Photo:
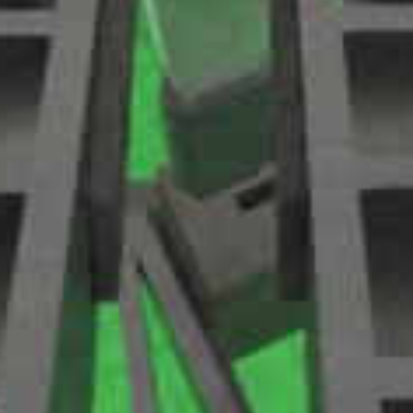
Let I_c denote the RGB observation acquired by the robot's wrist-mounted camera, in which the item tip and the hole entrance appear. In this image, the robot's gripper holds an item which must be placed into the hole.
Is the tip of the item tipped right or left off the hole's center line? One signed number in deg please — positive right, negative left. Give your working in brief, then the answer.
Tip at [225, 181]
30 mm back along its center line: [211, 29]
If it were straight, that would be at [216, 20]
The difference has a component of 4.9 px left
At about 16.41 px/mm, that's 4.9 / 16.41 = 0.3 mm
Its rear end leans asin(0.3 / 30) = 1° that way, so its tip points right
=> +1
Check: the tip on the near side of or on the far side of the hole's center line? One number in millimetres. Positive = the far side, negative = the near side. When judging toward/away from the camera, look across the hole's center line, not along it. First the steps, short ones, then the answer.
Tip at [225, 181], hole at [269, 189]
Gap along the axis ≈ 7.2 mm
Pushed straight in, it lands at [227, 211]
Its miss has a component of 20.8 px to the near side
Scale that way ≈ 12.87 px/mm
Offset = 20.8 / 12.87 = 1.6 mm
=> -1.6
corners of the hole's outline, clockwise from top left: [233, 195], [297, 165], [306, 183], [241, 213]
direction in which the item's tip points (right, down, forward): [0.02, 0.52, 0.85]
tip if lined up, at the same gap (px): [269, 158]
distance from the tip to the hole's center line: 3.7 mm
